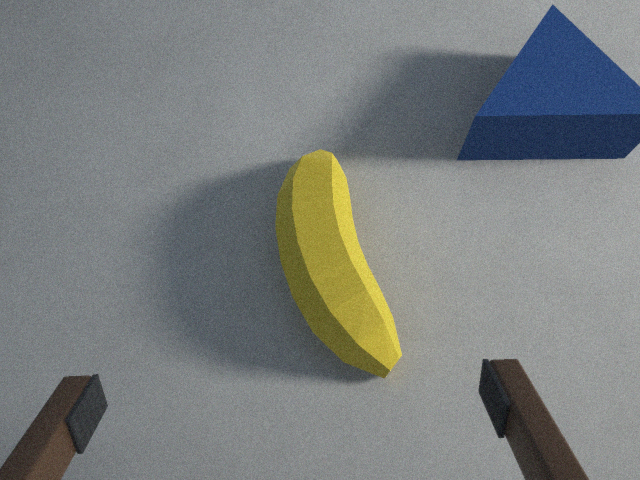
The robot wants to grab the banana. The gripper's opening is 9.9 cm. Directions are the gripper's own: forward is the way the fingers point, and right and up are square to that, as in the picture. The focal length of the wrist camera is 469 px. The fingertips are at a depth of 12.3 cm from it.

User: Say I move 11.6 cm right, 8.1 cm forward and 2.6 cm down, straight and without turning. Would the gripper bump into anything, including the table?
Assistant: Yes

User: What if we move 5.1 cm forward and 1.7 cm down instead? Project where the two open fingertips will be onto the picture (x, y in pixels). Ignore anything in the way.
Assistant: (169, 327) and (431, 317)

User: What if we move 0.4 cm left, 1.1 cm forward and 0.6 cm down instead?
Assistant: (111, 377) and (452, 364)

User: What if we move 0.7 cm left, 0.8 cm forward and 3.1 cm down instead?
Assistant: (115, 448) and (438, 436)

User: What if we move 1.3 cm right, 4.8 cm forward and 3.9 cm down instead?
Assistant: (209, 376) and (463, 366)

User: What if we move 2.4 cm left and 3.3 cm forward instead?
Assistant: (70, 320) and (372, 308)
